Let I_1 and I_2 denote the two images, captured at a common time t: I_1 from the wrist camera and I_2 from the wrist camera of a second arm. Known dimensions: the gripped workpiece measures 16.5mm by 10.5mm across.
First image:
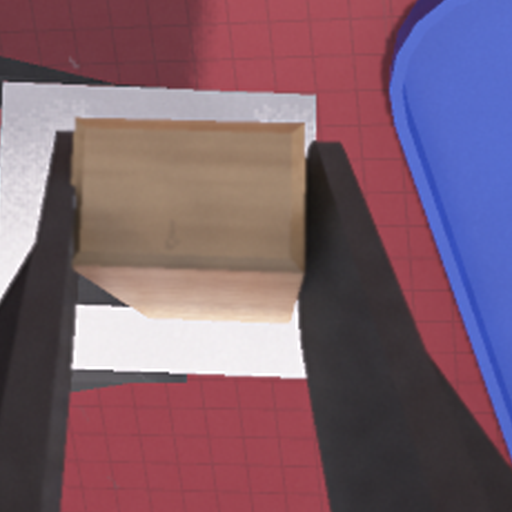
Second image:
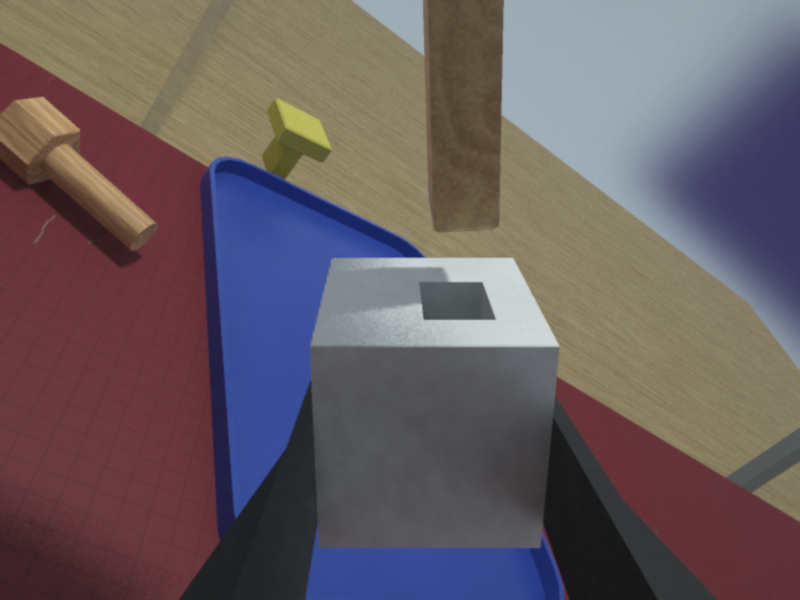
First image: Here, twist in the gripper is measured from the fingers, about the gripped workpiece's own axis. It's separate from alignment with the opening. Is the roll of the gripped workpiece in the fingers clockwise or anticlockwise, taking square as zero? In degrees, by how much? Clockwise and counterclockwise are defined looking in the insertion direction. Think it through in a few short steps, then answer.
Across its tip, its midline runs from (158, 273) to (282, 278)
Square in the fingers, that would run from (158, 273) to (282, 278)
So it's rolled about 0°
Answer: 0°

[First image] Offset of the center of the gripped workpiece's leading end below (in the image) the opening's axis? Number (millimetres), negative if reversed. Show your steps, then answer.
Tip at (220, 276), opening at (136, 261)
Gap along the axis ≈ 11.9 mm
Pushed straight in, it lands at (212, 277)
Its miss has a component of 15.7 px toward the bottom of the picture
Scale that way ≈ 8.11 px/mm
Offset = 15.7 / 8.11 = 1.9 mm
Answer: 1.9

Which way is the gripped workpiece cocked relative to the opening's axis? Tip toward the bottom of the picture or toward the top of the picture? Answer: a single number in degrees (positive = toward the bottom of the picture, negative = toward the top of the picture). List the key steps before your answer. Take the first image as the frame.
Tip at (220, 276)
50 mm back along its center line: (203, 233)
If it were straight, that would be at (270, 266)
The difference has a component of 33.3 px toward the top of the picture
At about 11.62 px/mm, that's 33.3 / 11.62 = 2.9 mm
Its back end leans asin(2.9 / 50) = 3° that way, so its tip points toward the bottom of the picture
Answer: 3

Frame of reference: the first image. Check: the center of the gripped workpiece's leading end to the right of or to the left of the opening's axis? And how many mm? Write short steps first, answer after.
Tip at (220, 276), opening at (136, 261)
Gap along the axis ≈ 11.9 mm
Pushed straight in, it lands at (212, 277)
Its miss has a component of 75.8 px to the right
Scale that way ≈ 7.95 px/mm
Offset = 75.8 / 7.95 = 9.5 mm
Answer: Right, 9.5 mm

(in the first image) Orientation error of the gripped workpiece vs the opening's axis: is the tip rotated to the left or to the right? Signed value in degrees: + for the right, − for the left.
7

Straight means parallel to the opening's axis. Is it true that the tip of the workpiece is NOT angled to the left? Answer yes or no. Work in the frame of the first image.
yes
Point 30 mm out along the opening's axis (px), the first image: (145, 254)
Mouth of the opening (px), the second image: (455, 299)
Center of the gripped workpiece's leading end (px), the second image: (461, 214)
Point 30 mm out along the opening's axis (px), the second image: (461, 112)
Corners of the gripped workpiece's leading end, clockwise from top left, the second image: (433, 201), (481, 198), (492, 230), (439, 232)
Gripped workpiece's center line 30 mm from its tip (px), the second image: (460, 29)
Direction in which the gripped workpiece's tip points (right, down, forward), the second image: [0.05, 0.88, 0.47]
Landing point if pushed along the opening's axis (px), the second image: (459, 280)

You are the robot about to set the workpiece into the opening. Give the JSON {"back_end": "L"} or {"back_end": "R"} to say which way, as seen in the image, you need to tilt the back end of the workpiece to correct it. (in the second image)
{"back_end": "R"}
